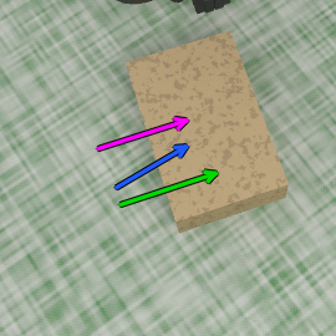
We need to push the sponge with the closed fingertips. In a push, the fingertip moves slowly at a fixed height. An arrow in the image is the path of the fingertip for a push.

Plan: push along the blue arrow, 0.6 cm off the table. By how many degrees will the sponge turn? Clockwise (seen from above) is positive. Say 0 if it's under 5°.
0
